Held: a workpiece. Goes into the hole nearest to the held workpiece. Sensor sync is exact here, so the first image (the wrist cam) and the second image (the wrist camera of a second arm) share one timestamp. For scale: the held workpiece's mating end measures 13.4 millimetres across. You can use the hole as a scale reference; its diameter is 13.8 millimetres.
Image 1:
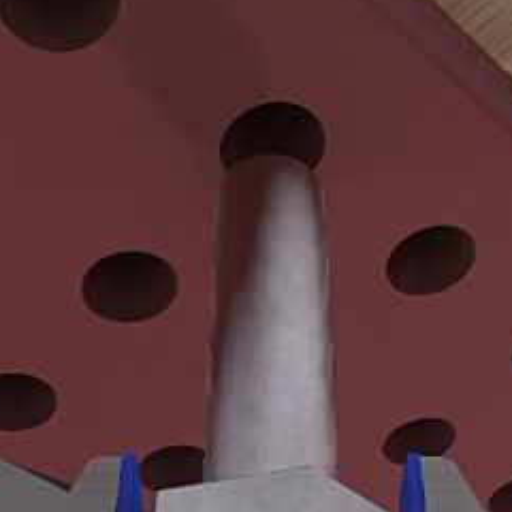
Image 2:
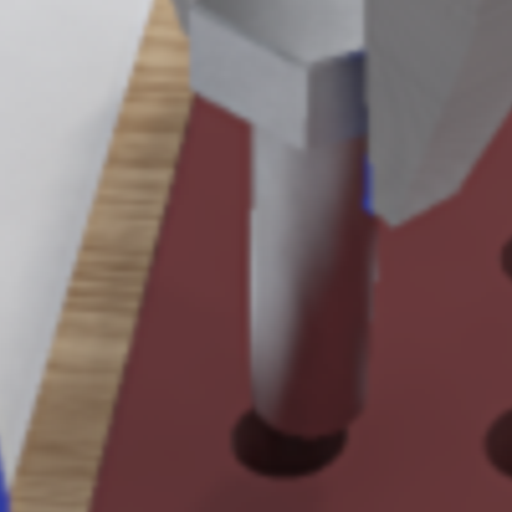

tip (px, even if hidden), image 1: [270, 189]
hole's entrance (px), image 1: [272, 148]
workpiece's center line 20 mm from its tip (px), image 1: [270, 299]
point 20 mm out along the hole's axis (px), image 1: [302, 252]
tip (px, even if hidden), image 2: [308, 400]
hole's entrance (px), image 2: [289, 436]
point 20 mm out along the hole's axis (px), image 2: [274, 306]
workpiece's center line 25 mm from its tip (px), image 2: [314, 252]
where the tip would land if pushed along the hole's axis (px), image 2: [312, 431]
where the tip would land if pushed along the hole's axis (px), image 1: [264, 165]

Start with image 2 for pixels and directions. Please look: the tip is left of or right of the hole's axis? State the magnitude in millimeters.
2.7 mm right

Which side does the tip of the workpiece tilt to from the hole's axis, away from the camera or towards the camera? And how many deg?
9° away

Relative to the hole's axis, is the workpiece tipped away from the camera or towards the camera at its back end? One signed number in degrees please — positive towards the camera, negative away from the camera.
9

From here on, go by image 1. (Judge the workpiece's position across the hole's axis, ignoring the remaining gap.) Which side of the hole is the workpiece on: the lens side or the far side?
the far side

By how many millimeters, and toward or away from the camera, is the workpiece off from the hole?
2.2 mm away from the camera.
